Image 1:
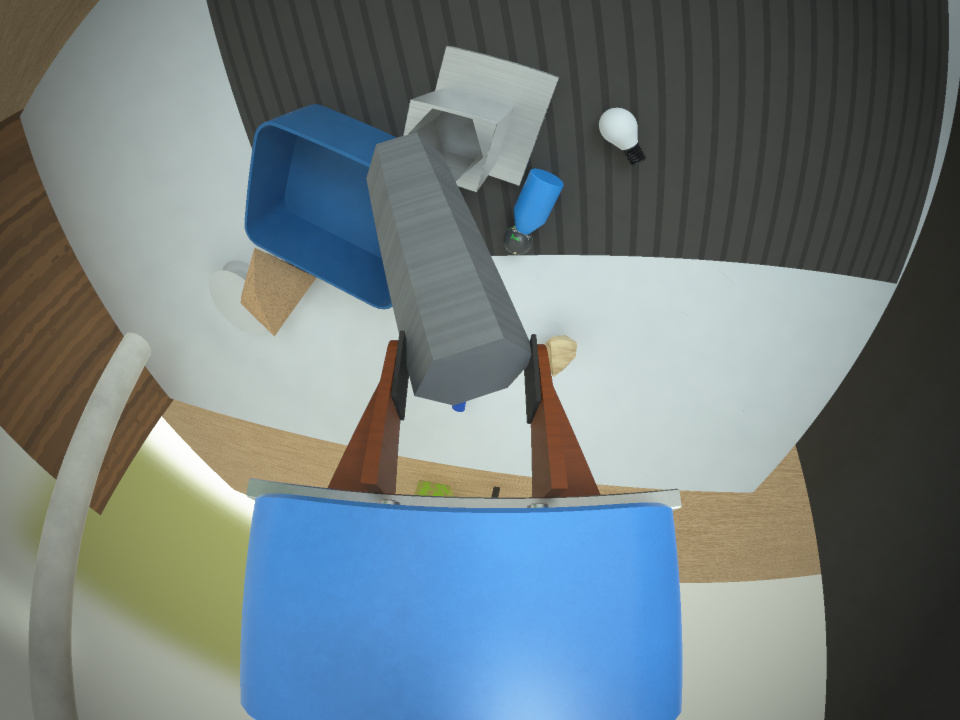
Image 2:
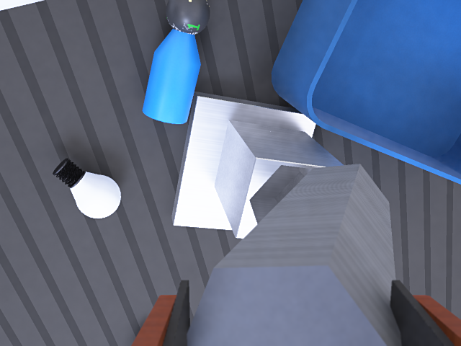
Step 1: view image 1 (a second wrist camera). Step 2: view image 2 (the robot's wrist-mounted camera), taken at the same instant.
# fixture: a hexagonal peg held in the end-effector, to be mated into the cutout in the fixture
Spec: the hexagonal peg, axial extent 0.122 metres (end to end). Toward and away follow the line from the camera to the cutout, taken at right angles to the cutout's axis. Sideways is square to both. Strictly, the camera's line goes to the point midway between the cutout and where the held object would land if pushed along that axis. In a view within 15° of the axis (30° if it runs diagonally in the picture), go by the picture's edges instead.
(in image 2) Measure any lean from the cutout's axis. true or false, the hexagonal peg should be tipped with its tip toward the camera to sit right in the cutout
true
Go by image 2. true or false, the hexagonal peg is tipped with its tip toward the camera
false
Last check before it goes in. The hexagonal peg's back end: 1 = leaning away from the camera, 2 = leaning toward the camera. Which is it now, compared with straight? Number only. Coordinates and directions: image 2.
2
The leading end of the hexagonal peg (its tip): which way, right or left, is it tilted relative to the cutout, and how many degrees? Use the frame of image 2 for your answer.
Right, 14.3°
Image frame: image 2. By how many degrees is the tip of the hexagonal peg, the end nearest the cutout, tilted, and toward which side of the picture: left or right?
14.3° to the right
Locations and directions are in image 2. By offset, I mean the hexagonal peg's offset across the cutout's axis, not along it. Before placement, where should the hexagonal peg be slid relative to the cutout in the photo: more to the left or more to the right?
It should be slid more to the left.
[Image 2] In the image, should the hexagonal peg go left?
Yes
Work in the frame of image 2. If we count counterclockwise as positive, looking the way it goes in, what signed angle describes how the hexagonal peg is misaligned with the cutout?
21.6°
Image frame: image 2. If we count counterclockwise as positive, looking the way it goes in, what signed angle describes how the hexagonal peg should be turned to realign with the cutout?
-21.6°
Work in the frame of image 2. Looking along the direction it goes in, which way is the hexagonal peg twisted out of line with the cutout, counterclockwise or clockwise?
It's twisted 21.6° counterclockwise out of line.
